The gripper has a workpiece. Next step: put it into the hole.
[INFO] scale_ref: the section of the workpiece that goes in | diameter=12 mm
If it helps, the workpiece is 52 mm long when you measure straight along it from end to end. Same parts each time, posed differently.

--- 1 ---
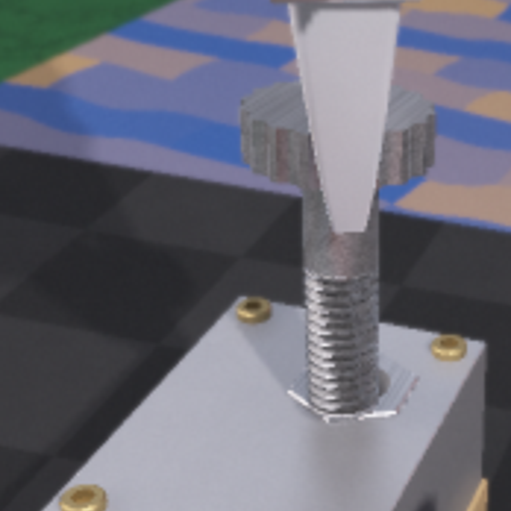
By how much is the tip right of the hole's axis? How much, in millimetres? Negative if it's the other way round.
-2.0

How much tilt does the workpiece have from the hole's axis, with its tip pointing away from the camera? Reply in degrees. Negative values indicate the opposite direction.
-6

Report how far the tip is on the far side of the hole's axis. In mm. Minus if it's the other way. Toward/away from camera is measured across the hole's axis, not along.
-7.9

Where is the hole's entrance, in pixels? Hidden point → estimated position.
(354, 382)

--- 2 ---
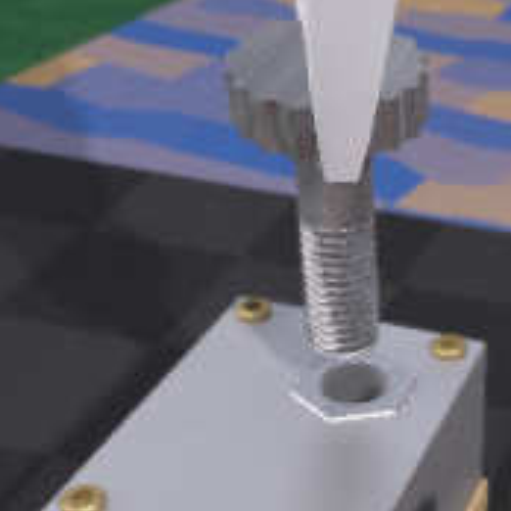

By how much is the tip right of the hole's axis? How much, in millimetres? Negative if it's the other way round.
-1.5

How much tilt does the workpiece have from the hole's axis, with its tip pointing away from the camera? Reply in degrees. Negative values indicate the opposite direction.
6

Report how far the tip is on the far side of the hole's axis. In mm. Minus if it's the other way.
-0.3

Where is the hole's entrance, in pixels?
(354, 382)

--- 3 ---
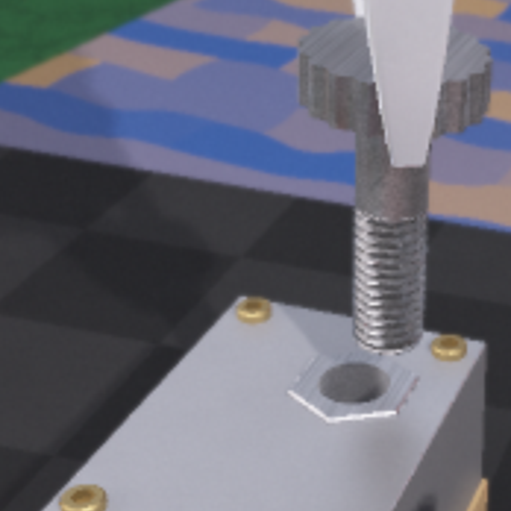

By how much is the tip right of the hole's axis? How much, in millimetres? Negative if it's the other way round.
5.8

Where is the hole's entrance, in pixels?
(354, 382)

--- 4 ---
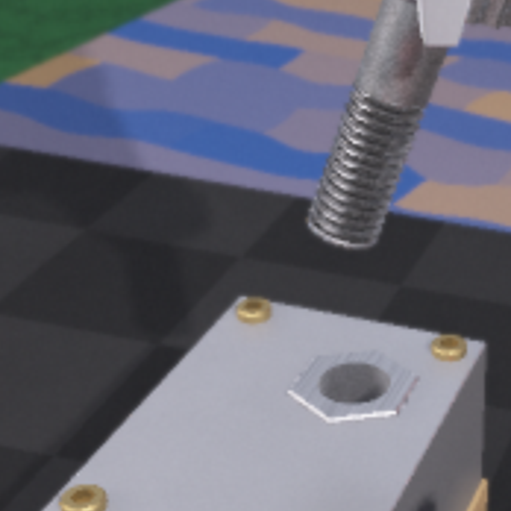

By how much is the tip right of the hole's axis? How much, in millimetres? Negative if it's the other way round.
-1.4

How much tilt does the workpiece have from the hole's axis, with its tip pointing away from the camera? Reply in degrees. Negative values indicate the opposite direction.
-1

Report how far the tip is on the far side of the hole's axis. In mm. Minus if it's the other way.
1.7

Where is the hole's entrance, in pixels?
(354, 382)

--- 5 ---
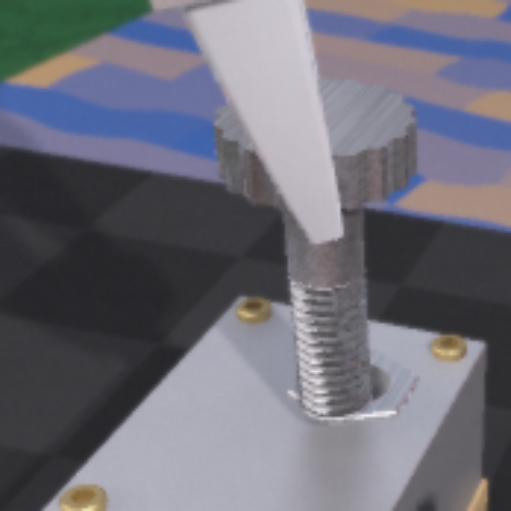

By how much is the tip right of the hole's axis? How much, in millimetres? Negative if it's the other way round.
-3.2

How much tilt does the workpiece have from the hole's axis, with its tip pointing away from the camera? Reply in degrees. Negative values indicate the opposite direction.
0

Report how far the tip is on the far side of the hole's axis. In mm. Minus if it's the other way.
-8.5

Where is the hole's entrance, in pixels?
(354, 382)

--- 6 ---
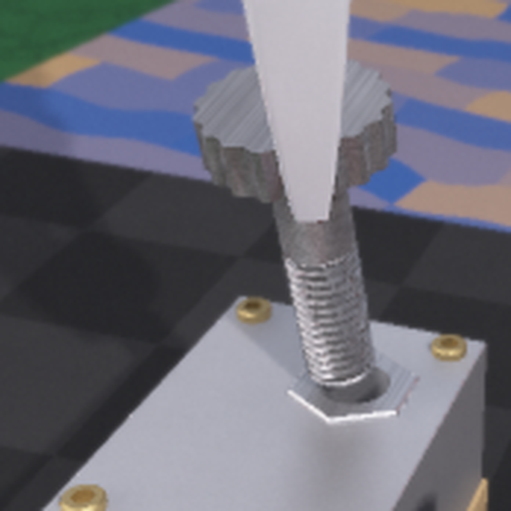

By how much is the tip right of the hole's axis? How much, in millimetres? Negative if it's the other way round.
-2.1

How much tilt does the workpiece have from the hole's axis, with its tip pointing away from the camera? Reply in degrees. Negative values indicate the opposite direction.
6

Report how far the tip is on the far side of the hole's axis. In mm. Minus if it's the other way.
0.7

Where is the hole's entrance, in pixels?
(354, 382)

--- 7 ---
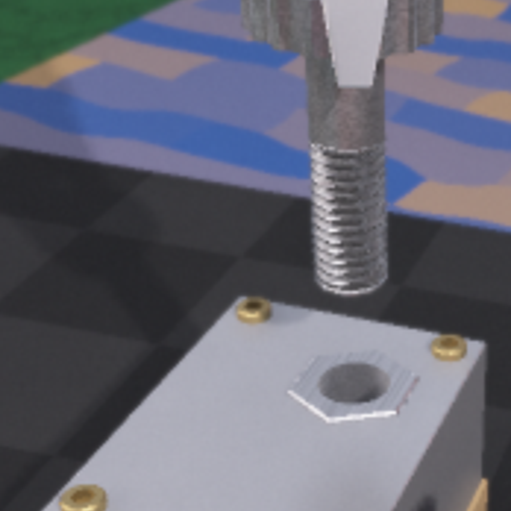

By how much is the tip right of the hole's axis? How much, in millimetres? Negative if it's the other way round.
0.0

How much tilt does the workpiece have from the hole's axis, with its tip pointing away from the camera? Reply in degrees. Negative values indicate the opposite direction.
0

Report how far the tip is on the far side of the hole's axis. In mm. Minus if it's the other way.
0.0

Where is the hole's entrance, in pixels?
(354, 382)
